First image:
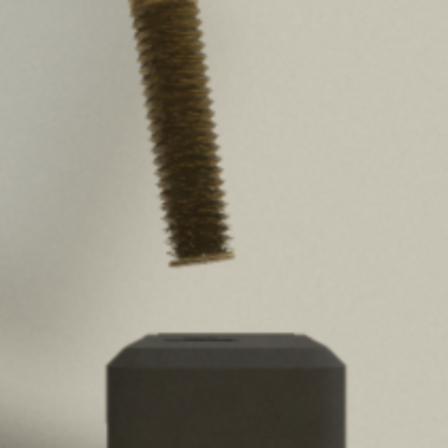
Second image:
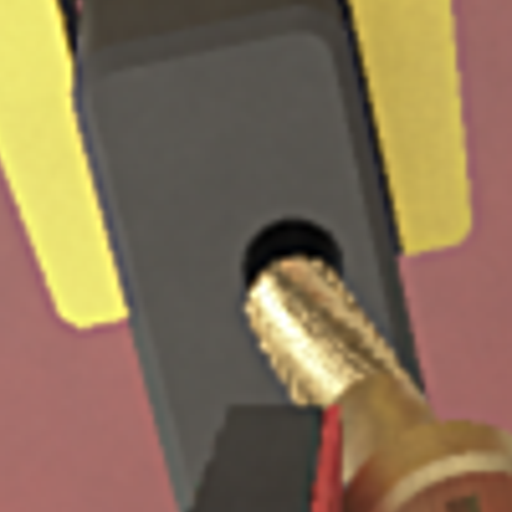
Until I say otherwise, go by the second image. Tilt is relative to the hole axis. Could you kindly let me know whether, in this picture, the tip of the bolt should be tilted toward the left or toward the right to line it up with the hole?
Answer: The tip should be tilted toward the right.
